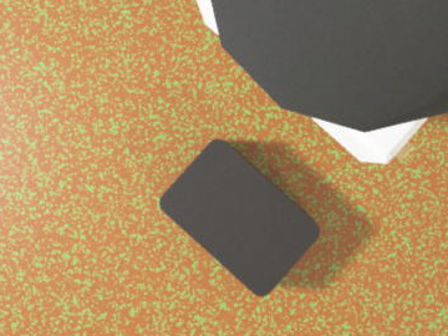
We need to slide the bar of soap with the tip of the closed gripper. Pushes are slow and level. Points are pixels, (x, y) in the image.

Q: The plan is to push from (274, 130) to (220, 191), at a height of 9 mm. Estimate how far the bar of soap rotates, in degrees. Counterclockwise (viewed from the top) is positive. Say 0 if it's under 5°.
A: 24
